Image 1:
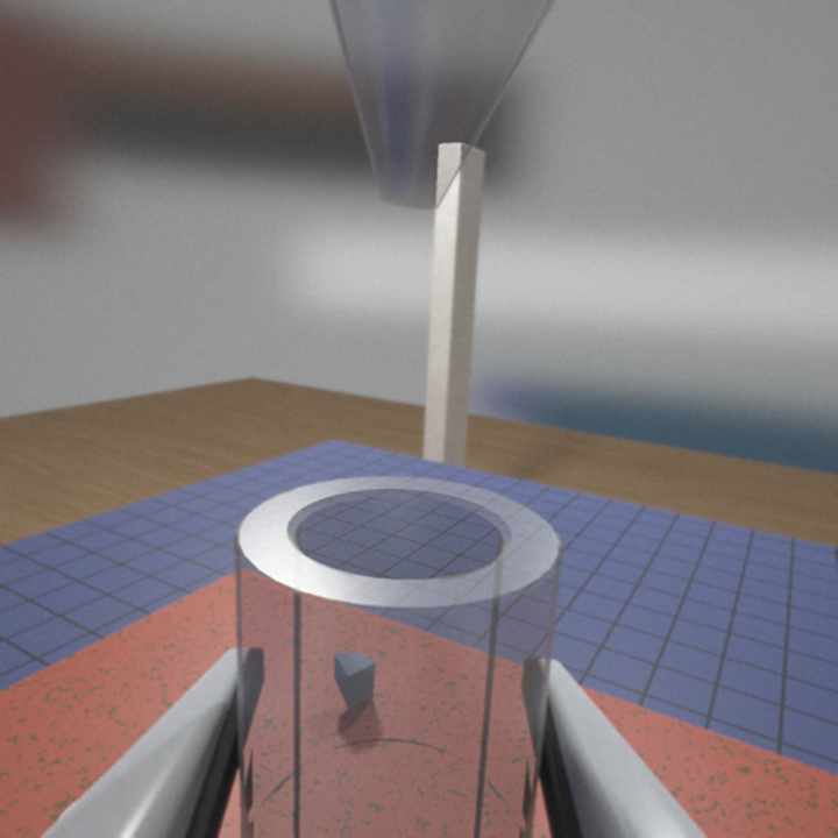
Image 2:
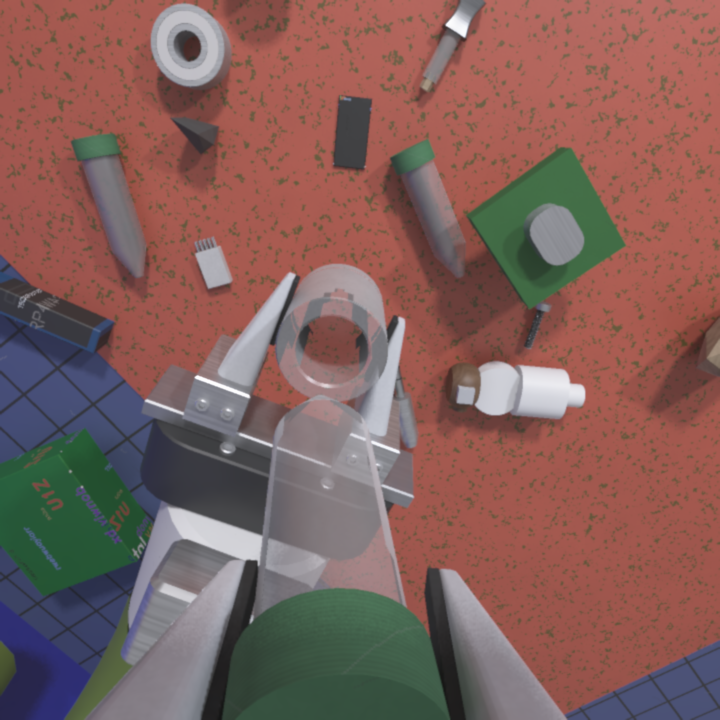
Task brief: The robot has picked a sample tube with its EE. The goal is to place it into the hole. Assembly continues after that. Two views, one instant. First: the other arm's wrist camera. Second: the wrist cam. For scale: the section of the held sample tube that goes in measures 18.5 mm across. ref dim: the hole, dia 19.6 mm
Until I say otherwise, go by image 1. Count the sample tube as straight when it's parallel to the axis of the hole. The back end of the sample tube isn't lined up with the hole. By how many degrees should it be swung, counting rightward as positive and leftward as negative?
-5°
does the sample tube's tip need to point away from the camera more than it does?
yes
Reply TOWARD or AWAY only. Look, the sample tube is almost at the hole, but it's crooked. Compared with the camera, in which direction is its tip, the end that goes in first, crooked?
TOWARD
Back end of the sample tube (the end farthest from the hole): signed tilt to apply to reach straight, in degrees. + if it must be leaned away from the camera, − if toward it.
-2°
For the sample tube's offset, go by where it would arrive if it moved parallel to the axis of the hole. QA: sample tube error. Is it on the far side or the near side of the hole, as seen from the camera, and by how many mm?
Near side, 2 mm
